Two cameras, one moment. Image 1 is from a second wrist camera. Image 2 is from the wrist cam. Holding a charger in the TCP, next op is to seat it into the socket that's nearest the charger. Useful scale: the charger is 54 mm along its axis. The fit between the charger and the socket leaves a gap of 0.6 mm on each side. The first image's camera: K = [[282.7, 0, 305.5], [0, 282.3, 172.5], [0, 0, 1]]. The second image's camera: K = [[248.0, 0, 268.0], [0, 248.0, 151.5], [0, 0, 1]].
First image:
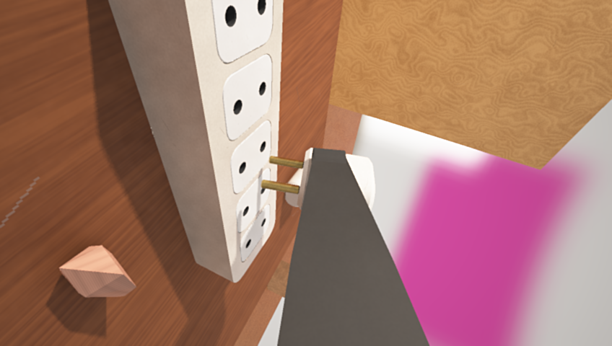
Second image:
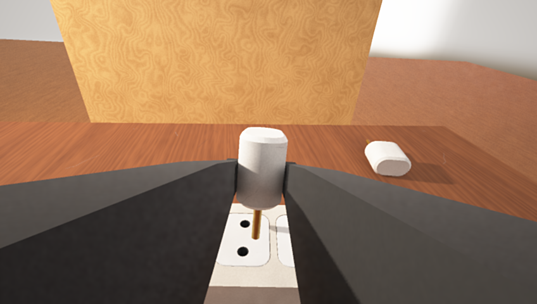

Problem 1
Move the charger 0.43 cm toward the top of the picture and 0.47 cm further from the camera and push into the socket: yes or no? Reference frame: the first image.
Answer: No. That move goes the wrong way. Tilt the charger's back end 12 degrees toward the bottom of the picture and 14 degrees nearer to the camera, pivoting on its tip. Move the charger 0.43 cm toward the top of the picture and 0.47 cm nearer to the camera. Then guide it straight in.
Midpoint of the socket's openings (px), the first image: [253, 156]
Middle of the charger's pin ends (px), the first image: [265, 170]
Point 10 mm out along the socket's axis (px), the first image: [270, 163]
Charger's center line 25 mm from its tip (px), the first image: [313, 179]
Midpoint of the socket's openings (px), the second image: [244, 236]
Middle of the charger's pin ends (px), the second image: [255, 228]
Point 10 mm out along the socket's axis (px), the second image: [244, 224]
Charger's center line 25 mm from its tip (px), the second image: [259, 185]
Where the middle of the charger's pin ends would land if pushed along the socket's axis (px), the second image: [255, 237]
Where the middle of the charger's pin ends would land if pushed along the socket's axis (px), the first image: [253, 166]
